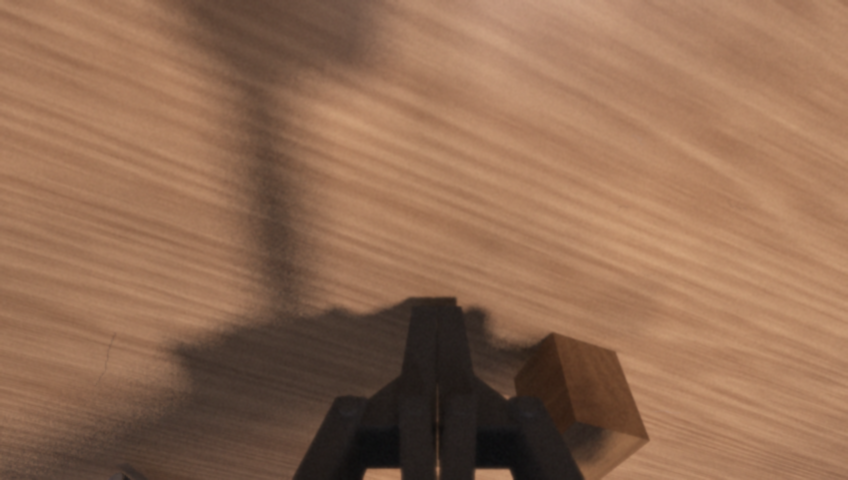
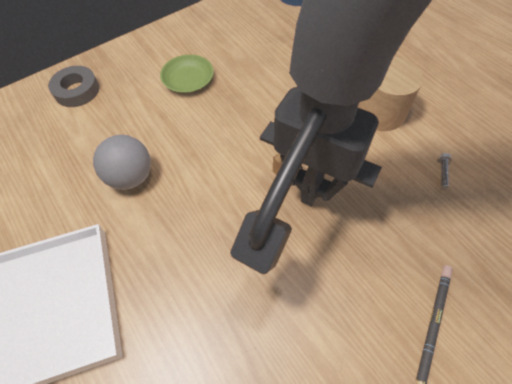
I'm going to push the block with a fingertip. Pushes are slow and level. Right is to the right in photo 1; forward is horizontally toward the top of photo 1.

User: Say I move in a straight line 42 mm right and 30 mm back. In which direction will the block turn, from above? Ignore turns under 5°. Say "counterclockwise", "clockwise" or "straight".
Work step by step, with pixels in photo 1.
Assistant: The push goes from (437, 328) to (559, 392).
In photo 1, it goes mostly right.
The center of mass is at (573, 405). Projected to the push's height, it's at (566, 377).
The push's line passes below the center of mass.
Pushing right, below the center of mass, turns it counterclockwise.
Answer: counterclockwise

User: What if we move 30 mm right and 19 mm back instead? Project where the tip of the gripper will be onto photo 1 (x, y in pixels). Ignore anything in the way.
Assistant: (530, 371)

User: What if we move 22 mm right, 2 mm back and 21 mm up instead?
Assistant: (521, 393)

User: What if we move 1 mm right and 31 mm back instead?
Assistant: (438, 392)
